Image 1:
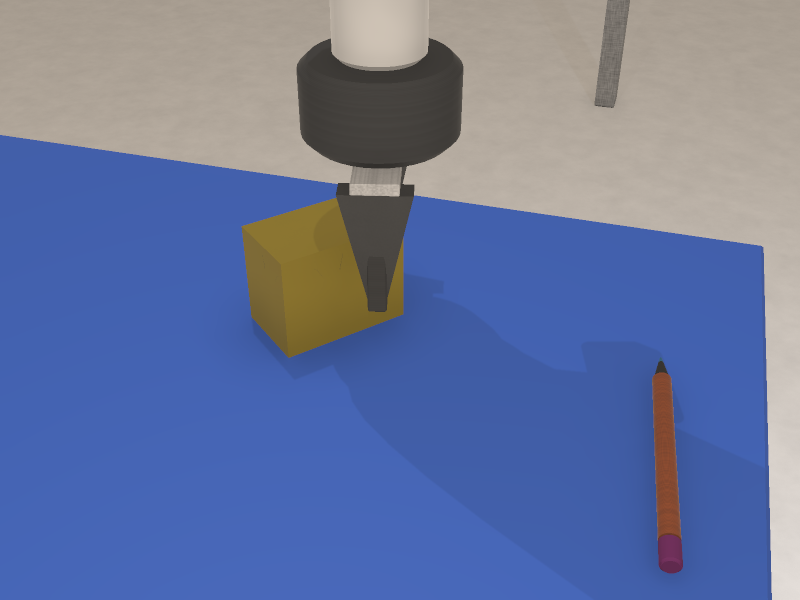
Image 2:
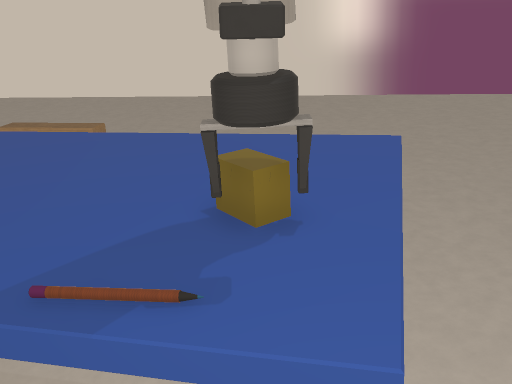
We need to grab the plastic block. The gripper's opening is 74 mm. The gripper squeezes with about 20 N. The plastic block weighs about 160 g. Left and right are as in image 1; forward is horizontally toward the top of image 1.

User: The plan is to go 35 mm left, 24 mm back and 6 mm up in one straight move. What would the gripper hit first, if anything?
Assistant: The plastic block
